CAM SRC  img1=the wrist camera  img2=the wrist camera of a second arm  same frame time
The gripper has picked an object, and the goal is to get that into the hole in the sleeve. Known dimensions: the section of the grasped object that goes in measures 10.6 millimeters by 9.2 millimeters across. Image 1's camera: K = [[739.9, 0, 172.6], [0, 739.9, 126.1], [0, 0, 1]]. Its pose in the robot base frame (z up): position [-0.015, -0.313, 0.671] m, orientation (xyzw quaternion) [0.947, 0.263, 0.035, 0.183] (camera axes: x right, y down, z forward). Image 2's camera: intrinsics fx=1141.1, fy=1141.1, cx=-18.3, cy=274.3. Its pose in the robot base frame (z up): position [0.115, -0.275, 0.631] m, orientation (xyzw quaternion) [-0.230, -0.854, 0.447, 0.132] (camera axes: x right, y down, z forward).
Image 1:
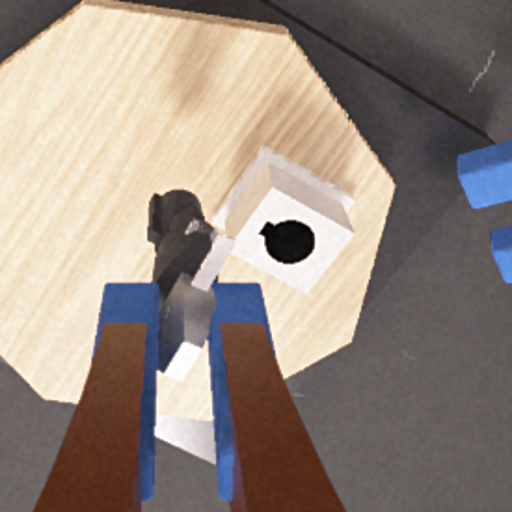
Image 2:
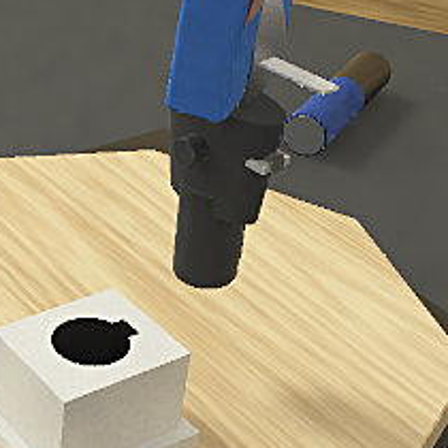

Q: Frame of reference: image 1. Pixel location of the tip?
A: (178, 208)
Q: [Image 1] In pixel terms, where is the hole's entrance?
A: (290, 242)
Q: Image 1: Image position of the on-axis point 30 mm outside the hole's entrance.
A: (311, 334)
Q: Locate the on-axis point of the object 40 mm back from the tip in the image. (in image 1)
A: (182, 338)
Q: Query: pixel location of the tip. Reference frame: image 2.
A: (204, 271)
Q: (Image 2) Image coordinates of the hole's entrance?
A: (90, 341)
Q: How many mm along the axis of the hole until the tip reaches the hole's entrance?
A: 0.3 mm
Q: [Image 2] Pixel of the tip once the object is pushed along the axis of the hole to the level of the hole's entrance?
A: (204, 273)
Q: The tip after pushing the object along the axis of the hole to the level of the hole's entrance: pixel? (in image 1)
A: (178, 207)
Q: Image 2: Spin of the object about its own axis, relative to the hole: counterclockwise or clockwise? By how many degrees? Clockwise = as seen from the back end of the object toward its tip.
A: counterclockwise, 4.6°
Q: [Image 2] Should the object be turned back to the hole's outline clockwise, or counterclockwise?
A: clockwise
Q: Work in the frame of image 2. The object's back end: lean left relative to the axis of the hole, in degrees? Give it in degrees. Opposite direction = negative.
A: 1.9
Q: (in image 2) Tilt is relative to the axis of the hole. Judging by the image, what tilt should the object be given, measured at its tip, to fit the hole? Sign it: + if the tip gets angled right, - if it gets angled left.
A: -1.9°
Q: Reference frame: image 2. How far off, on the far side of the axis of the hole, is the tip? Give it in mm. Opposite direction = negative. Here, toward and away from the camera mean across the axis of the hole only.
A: 19.3
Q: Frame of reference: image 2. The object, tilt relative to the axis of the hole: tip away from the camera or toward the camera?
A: away
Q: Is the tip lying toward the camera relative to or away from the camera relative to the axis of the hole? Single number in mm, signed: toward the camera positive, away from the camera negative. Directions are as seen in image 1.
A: 10.1
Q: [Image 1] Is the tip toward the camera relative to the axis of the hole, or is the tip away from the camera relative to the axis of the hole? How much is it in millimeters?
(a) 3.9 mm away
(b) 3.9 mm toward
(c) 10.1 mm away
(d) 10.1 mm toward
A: d
